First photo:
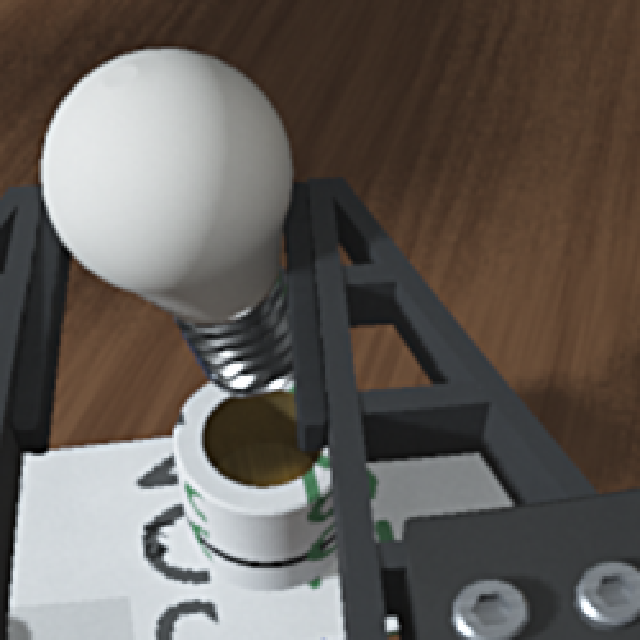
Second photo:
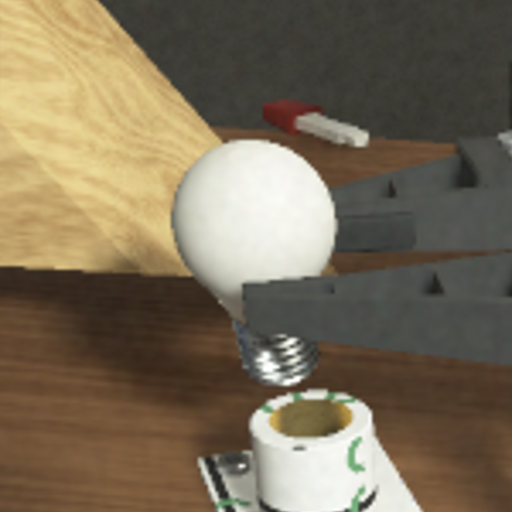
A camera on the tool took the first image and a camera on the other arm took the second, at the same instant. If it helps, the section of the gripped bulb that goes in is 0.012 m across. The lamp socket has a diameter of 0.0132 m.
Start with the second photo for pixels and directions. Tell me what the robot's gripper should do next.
Tilt the gripped bulb's upper end 4 degrees right and 17 degrees away from the camera, pivoting on its leading end. Shift the gripped bulb 3.7 mm right. Then push it straight in.
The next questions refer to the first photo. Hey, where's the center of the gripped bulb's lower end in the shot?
[260, 354]
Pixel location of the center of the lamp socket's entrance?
[263, 436]
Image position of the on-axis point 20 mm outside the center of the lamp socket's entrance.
[256, 324]
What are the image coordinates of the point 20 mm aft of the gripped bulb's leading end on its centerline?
[190, 218]
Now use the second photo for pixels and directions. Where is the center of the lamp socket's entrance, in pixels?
[311, 418]
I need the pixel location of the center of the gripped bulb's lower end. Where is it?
[281, 360]
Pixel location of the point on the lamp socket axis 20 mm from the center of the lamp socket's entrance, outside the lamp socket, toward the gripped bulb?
[301, 299]
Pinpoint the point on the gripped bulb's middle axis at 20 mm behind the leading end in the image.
[260, 256]
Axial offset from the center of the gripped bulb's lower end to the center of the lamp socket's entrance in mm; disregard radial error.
10.2 mm
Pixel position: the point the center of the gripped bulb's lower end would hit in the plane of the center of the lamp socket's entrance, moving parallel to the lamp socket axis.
[287, 420]
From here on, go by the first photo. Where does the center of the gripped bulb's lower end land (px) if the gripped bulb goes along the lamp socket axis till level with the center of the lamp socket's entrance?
[263, 408]
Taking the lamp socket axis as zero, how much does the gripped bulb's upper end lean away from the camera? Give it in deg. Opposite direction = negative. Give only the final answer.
+5
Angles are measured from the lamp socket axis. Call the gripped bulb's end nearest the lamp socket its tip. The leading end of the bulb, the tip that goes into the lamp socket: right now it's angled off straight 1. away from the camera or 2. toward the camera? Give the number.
2
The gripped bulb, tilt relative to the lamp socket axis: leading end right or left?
right
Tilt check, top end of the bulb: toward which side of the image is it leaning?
Left
